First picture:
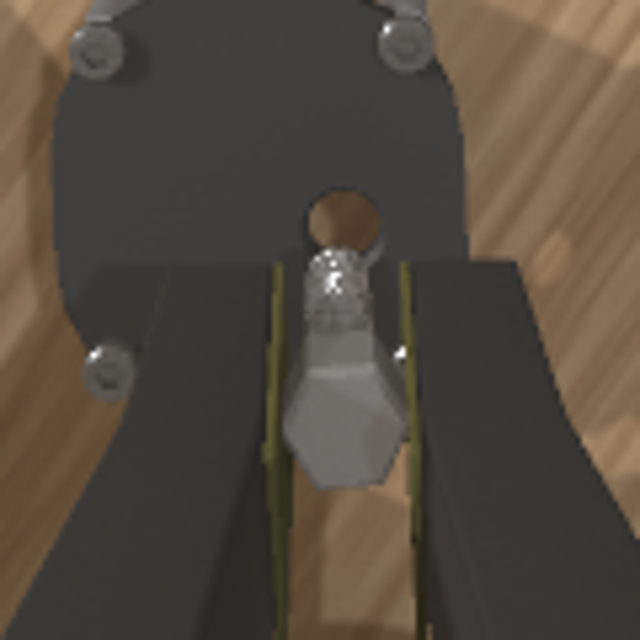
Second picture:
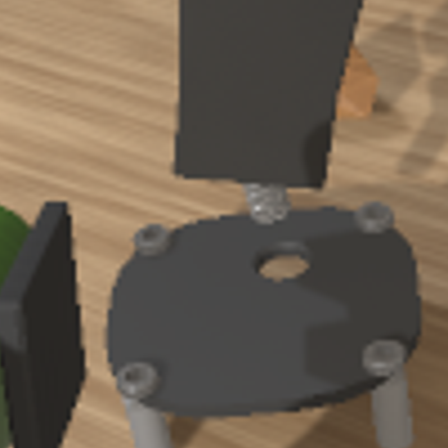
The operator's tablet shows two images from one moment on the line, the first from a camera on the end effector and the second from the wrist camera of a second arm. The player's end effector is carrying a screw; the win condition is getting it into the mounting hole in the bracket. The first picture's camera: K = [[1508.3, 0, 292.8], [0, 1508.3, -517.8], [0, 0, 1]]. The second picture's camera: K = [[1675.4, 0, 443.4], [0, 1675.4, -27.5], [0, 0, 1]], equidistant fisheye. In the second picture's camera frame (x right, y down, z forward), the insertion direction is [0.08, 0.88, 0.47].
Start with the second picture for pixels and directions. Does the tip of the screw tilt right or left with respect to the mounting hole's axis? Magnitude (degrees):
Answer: Hard to tell from this view: somewhere between 4 degrees left and 28 degrees right. I'd look again from closer, or from another side.

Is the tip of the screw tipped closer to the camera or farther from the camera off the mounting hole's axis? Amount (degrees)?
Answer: Can't tell exactly from this view: probably between 14 degrees closer and 18 degrees farther. I'd look again from closer, or from another side.

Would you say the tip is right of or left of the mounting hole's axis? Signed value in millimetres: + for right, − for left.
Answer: 0

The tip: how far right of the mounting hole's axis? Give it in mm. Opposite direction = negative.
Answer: 0
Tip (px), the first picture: [337, 277]
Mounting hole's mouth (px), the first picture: [344, 230]
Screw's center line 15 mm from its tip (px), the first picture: [341, 356]
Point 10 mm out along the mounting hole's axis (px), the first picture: [343, 284]
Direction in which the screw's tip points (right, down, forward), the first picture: [0.00, 0.07, 1.00]
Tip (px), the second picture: [271, 210]
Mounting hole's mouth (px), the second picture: [282, 260]
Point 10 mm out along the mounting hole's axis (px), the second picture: [273, 204]
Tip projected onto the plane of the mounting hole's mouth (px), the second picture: [280, 262]
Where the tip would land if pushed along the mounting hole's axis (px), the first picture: [338, 227]

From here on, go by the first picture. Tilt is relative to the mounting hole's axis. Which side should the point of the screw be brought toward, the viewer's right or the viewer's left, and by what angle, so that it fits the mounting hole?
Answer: The viewer's right, 2°

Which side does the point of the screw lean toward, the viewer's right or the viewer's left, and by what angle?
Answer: The viewer's left, 2°
